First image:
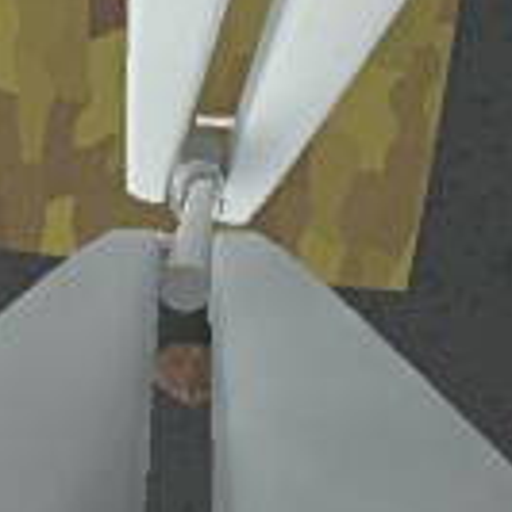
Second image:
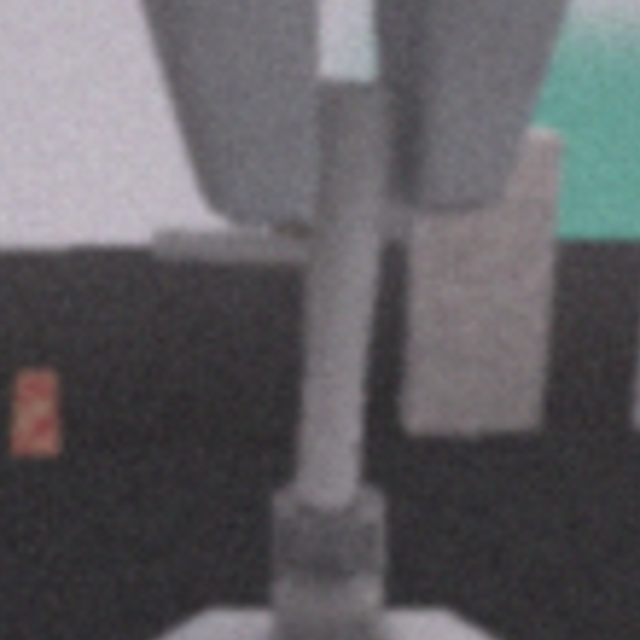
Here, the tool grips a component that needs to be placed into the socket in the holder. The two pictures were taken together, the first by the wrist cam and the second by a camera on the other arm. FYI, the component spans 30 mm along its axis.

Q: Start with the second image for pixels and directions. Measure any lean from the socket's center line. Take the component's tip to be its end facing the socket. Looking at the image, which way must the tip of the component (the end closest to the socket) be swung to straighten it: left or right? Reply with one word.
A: right
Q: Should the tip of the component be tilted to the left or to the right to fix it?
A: The tip should be tilted to the right.
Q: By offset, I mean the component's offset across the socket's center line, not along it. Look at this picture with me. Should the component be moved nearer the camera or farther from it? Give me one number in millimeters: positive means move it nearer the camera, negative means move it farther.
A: -2.6 mm
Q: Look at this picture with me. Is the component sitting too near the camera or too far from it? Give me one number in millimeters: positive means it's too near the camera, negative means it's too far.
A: +2.6 mm
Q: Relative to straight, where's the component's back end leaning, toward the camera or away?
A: It's leaning away from the camera.
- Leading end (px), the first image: (202, 191)
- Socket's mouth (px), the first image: (197, 203)
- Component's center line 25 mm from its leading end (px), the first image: (187, 269)
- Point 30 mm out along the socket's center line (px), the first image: (192, 295)
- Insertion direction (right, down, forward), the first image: [0.01, -0.28, 0.96]
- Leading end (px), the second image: (326, 497)
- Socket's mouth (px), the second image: (328, 498)
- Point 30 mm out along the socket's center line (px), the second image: (330, 96)
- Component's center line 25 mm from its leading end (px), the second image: (347, 155)
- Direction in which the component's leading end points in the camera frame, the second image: [-0.05, 0.94, 0.33]
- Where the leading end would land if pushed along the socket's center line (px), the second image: (325, 513)
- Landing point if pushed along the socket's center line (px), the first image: (203, 188)
